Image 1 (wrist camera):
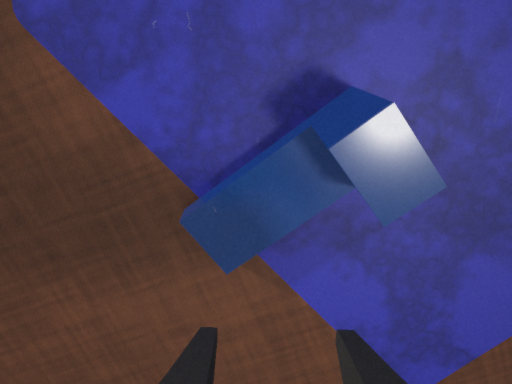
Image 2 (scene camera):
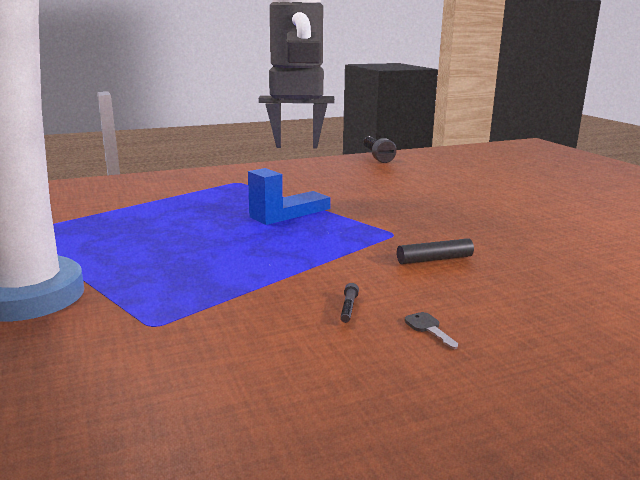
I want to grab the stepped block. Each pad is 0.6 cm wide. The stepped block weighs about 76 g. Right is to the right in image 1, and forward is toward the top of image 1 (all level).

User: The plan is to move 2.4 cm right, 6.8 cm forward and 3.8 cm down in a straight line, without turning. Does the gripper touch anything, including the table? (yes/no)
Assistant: yes
